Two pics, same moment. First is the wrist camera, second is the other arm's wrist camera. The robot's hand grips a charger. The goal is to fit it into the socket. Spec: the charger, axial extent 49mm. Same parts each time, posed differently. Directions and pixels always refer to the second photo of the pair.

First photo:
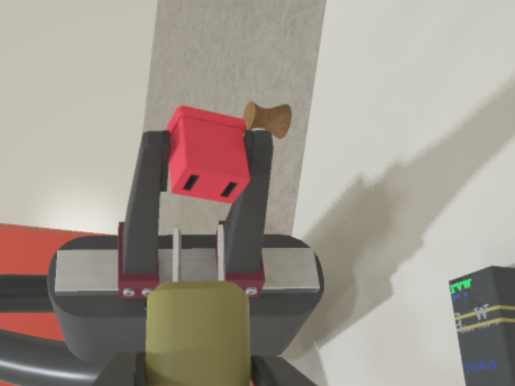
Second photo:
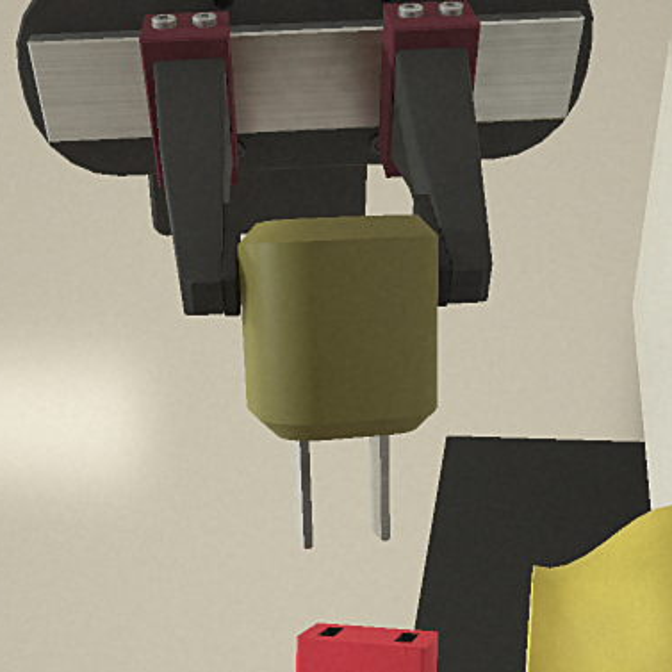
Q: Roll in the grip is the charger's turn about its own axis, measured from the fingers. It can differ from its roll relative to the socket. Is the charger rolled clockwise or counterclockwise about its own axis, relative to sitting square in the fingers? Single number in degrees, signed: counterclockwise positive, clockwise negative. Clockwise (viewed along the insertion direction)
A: 10.5

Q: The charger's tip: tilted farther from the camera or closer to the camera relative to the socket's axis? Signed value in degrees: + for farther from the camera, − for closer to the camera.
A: 12.2

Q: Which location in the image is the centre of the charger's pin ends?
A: [342, 539]

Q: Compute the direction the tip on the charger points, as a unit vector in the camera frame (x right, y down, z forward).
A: [0.04, 0.95, 0.30]

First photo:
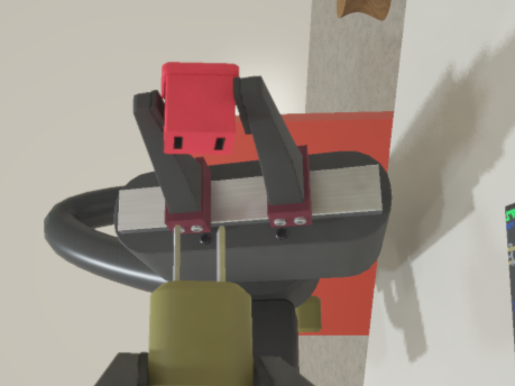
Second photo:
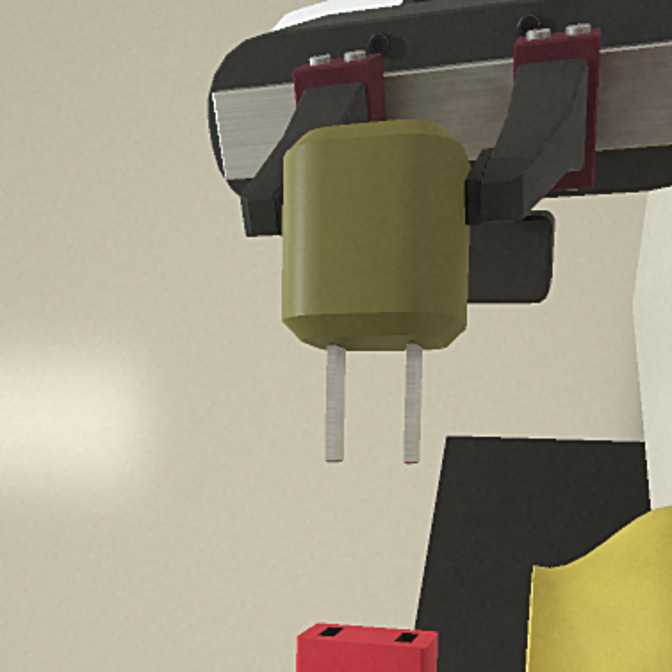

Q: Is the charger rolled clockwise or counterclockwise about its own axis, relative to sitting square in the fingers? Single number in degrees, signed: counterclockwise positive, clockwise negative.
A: 0.0

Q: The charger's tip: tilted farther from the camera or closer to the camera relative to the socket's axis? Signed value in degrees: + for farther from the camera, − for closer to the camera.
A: 0.0

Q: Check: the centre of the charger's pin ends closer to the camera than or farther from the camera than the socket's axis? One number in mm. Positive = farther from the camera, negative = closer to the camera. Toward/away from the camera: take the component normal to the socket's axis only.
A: 0.0

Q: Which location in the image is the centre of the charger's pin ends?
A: [372, 462]

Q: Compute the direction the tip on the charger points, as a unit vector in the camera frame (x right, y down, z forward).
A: [-0.01, 1.00, 0.10]
